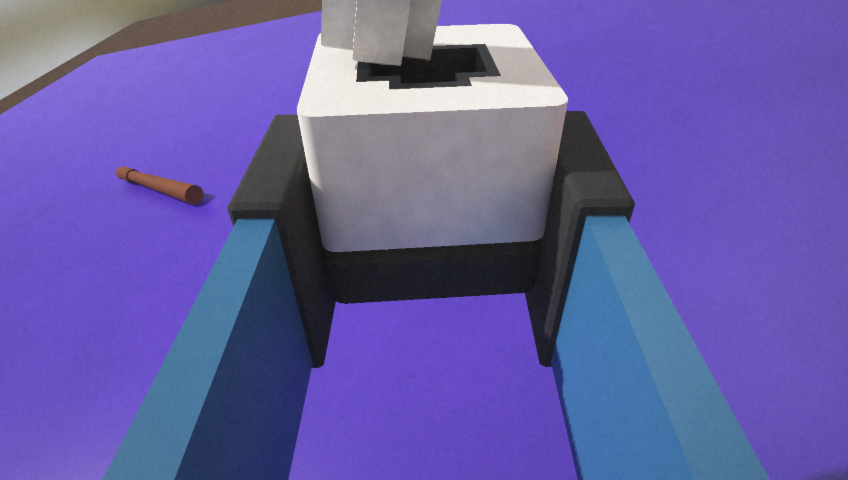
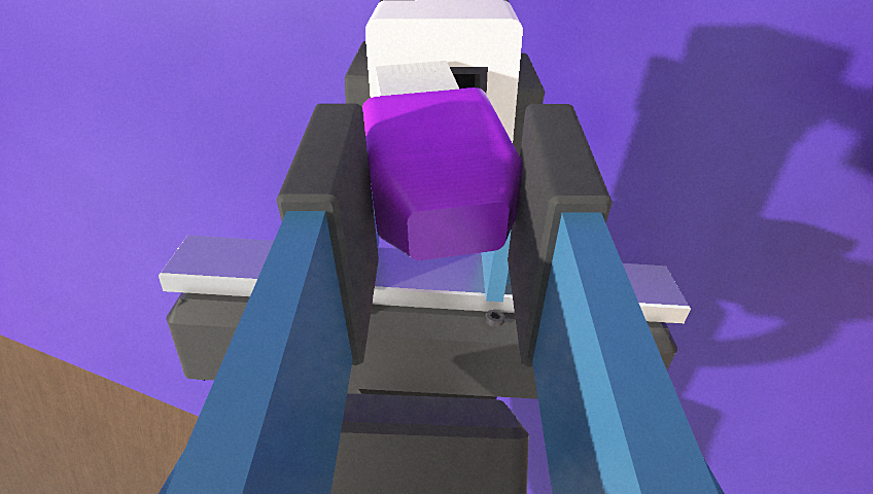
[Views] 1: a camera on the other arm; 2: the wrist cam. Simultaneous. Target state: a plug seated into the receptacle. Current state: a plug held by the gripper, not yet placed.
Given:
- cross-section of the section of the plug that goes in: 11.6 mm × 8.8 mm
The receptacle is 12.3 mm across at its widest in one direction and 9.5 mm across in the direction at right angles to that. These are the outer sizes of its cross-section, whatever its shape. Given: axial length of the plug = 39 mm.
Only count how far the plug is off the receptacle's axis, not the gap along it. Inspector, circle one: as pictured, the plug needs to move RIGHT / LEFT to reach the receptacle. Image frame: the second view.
Right

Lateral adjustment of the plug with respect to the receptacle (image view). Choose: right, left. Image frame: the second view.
Right

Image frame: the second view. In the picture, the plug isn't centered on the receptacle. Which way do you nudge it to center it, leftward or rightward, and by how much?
Rightward, 6 mm

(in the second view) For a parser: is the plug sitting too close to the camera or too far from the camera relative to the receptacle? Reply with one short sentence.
It is too close to the camera.

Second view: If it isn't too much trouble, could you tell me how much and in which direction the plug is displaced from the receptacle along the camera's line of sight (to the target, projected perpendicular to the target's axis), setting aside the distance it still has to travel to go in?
2 mm toward the camera

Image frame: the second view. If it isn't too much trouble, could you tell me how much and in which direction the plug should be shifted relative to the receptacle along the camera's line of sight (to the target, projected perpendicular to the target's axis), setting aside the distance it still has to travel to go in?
2 mm away from the camera

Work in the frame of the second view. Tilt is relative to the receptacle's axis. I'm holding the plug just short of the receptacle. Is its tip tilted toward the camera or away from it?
Toward the camera.

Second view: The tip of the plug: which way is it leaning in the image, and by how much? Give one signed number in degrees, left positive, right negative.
11°

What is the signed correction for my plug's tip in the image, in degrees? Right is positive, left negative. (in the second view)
11°

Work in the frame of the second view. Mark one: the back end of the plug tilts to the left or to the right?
right
